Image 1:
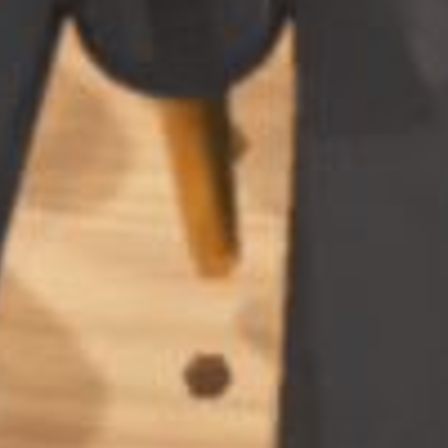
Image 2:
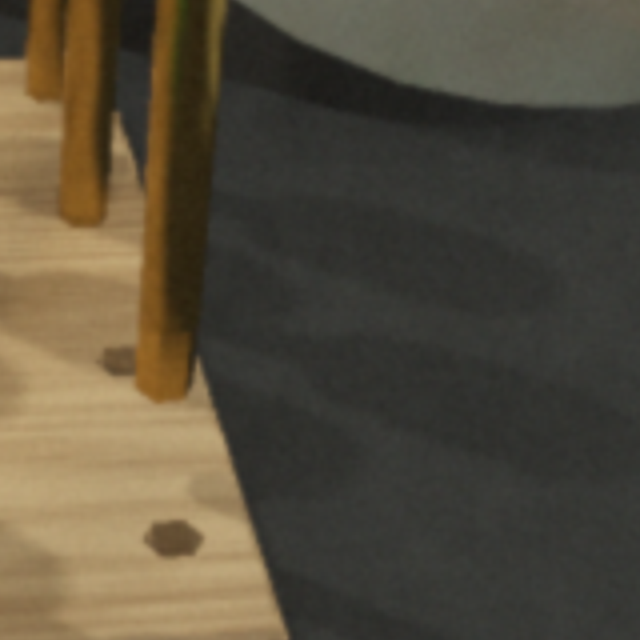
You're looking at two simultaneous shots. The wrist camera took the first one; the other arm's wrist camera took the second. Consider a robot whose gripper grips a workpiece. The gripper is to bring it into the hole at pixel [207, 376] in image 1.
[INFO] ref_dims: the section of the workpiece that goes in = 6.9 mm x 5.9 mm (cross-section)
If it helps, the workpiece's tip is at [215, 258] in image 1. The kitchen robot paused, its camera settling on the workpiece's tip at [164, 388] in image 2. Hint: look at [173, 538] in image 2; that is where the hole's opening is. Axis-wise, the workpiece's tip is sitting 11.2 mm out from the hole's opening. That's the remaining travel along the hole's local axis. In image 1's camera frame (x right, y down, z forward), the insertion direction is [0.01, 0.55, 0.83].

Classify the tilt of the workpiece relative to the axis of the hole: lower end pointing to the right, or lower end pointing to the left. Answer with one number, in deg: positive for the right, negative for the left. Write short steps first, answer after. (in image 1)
Lower end at [215, 258]
50 mm back along its center line: [192, 93]
If it were straight, that would be at [205, 78]
The difference has a component of 13.6 px to the left
At about 10.92 px/mm, that's 13.6 / 10.92 = 1.2 mm
Its back end leans asin(1.2 / 50) = 1° that way, so its lower end points to the right
Final answer: +1

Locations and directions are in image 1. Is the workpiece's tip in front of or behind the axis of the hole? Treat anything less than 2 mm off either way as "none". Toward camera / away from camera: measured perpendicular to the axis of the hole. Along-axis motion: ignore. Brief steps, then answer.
Image 1: lower end at [215, 258], hole at [207, 376]
Image 2: lower end at [164, 388], hole at [173, 538]
Let g be the gap along the axis, d the offset away from image 1's camera, and s the offset to the right in image 1
s ≈ 2.2 mm
In image 1 it looks 15.0 mm out along the axis: 0.24 g + 0.97 d - 0.03 s = 15.0
In image 2 it looks 16.7 mm out along the axis: 0.77 g + 0.59 d + 0.24 s = 16.7
Solving: g = 11.2 mm, d = 12.8 mm
Final answer: Behind
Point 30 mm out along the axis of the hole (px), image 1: [200, 311]
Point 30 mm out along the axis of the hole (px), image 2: [196, 312]
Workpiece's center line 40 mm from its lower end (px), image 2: [187, 67]
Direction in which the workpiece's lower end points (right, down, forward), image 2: [0.02, 0.71, 0.71]
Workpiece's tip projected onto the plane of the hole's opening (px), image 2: [156, 467]
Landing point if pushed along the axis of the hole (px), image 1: [217, 285]
